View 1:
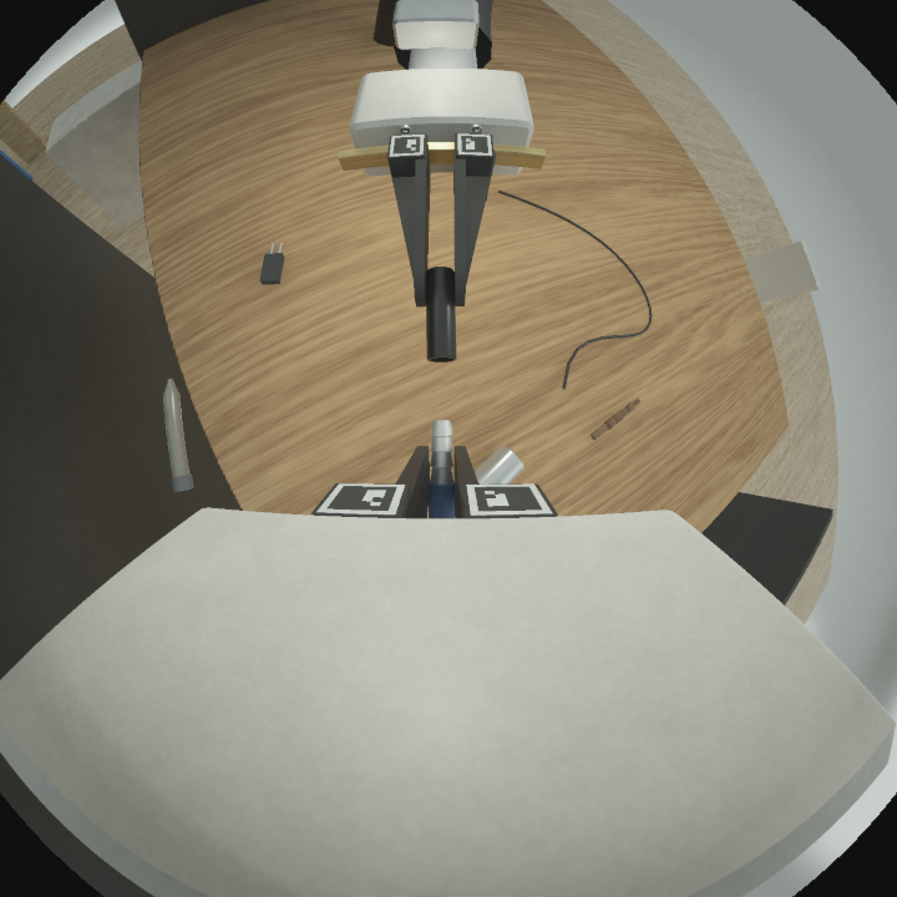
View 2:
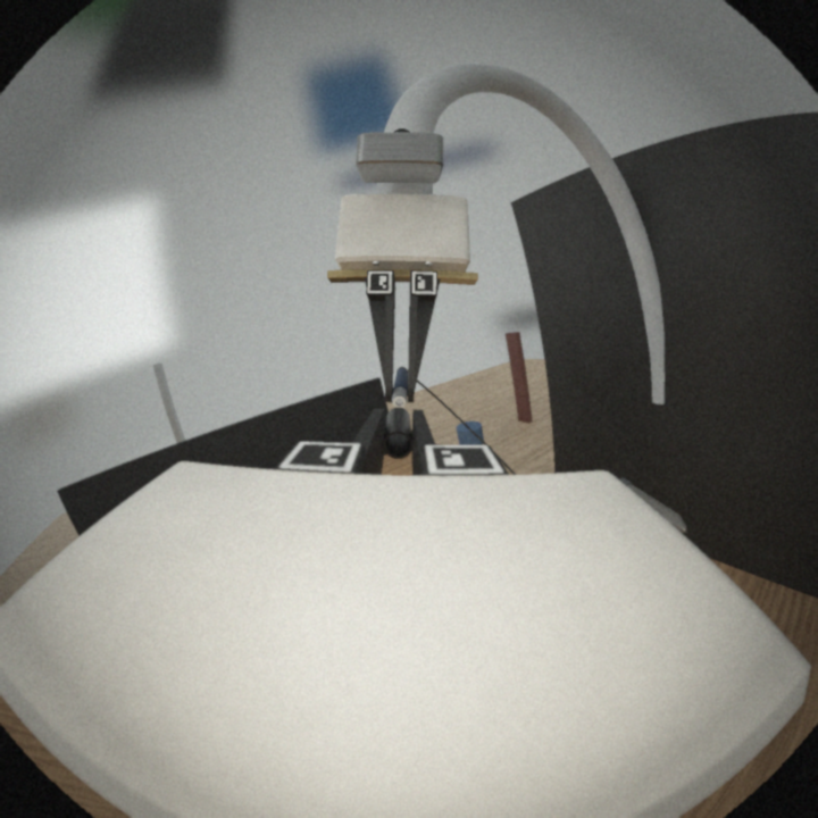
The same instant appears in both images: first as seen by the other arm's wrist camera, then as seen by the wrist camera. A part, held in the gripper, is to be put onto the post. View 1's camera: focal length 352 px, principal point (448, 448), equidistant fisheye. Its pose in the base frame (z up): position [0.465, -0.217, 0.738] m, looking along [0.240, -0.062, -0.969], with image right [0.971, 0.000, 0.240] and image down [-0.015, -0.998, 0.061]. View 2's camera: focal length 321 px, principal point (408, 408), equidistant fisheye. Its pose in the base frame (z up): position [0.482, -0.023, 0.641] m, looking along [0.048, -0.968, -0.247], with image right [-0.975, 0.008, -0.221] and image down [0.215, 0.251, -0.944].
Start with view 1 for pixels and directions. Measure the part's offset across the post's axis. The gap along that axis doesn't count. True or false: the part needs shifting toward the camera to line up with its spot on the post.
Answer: True
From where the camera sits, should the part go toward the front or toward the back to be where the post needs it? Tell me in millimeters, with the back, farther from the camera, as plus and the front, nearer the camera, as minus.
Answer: -2.8 mm
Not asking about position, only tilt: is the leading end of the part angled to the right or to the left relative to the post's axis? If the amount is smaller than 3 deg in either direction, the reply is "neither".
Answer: neither
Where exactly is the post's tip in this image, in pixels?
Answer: (441, 420)
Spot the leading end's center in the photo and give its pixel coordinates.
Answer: (441, 359)
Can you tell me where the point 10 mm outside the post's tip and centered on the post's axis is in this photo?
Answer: (441, 396)
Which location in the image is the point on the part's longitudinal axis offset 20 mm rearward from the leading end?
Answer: (440, 314)
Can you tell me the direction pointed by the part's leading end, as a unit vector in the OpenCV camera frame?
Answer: [0.02, 1.00, 0.06]
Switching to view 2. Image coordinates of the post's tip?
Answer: (399, 402)
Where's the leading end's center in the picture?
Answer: (398, 418)
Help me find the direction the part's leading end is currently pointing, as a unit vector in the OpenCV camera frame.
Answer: [-0.03, -0.25, 0.97]
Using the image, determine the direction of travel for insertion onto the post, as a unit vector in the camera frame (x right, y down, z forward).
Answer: [-0.01, -0.25, 0.97]
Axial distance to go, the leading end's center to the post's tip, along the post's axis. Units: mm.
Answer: 25.6 mm
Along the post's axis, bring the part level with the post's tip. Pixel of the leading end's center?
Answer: (399, 406)
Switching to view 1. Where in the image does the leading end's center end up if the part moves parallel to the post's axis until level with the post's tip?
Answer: (441, 420)
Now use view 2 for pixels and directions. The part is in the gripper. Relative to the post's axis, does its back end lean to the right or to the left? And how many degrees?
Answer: 1.1 deg right
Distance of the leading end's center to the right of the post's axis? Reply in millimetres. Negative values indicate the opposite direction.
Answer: 0.0
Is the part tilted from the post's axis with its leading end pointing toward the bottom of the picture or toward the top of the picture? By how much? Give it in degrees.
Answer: 0.1 deg up
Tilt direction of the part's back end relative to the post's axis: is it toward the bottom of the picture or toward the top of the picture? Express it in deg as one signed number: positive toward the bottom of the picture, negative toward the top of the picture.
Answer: 0.1
